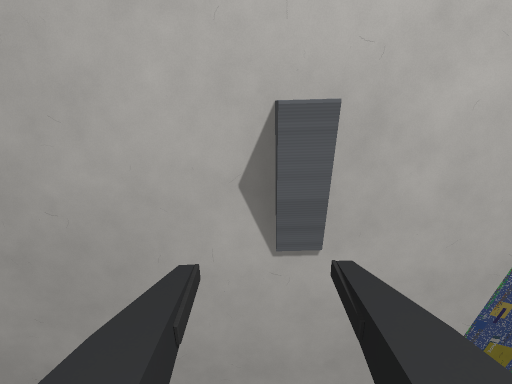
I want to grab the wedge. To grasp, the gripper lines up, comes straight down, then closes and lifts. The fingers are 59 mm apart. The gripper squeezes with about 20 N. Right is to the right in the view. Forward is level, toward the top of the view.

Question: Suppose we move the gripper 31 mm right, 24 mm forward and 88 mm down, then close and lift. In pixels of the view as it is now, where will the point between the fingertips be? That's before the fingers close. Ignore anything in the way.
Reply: (303, 170)

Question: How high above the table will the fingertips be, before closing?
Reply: 8 mm

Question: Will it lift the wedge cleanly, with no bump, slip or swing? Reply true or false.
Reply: true

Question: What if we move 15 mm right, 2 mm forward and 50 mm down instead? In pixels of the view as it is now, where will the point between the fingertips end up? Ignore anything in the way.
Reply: (286, 219)

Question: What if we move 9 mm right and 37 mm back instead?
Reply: (282, 333)
